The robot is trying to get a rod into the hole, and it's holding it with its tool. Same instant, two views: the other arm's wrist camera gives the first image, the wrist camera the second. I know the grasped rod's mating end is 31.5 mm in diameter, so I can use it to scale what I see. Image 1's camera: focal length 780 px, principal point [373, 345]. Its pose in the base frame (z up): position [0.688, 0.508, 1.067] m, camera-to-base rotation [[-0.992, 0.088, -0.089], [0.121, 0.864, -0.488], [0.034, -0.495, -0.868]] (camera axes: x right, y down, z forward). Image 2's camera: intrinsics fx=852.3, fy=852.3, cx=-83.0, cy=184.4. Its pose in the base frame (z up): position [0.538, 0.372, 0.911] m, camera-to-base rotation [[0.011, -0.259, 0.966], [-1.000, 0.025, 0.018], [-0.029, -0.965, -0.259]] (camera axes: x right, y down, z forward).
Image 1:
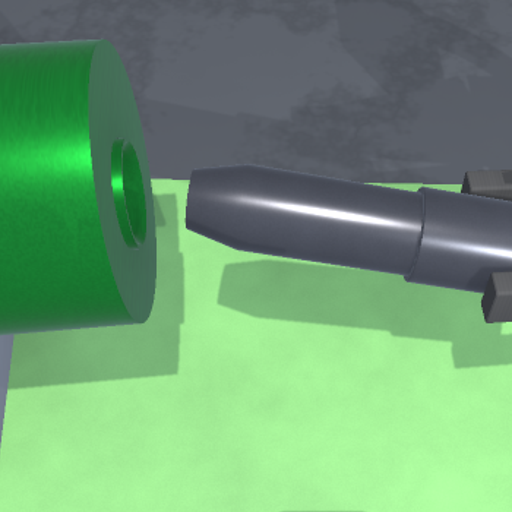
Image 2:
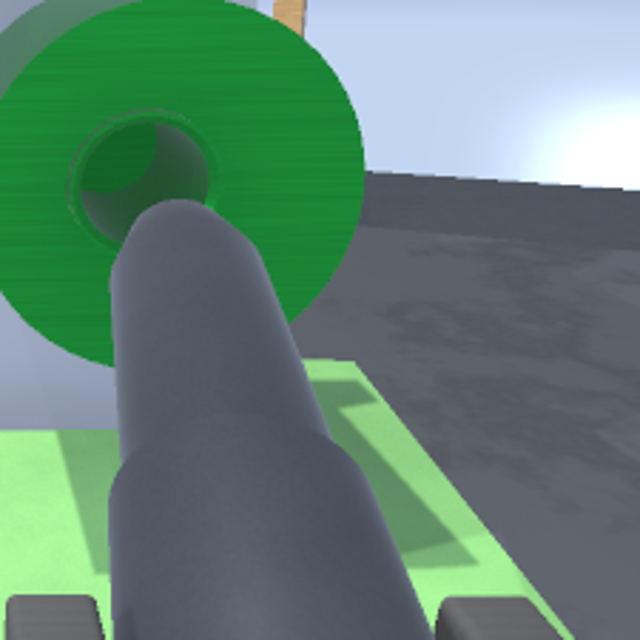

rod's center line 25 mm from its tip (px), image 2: [190, 299]
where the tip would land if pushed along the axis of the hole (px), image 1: [140, 202]
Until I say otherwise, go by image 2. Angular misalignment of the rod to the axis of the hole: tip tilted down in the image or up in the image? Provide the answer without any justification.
up
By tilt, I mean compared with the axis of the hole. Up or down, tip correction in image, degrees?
Down 9°
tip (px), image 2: [177, 242]
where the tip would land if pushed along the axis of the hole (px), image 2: [157, 219]
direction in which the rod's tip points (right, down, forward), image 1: [-0.98, -0.13, -0.14]
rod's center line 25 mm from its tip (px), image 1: [259, 210]
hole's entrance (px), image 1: [135, 193]
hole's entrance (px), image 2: [146, 187]
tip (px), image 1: [190, 199]
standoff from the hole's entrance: 17.7 mm
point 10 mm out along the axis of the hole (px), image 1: [164, 191]
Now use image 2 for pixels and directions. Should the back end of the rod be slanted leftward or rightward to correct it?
It should be slanted rightward.
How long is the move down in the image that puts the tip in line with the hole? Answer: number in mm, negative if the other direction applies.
-8.1
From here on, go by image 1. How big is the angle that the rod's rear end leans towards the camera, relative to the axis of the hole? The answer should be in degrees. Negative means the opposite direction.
-1
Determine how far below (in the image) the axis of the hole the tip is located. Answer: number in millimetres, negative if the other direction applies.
+3.2
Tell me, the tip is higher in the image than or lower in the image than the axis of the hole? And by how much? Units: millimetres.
3.2 mm lower
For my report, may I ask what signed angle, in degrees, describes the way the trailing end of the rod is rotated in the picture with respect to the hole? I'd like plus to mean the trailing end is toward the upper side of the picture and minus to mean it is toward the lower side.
-13°
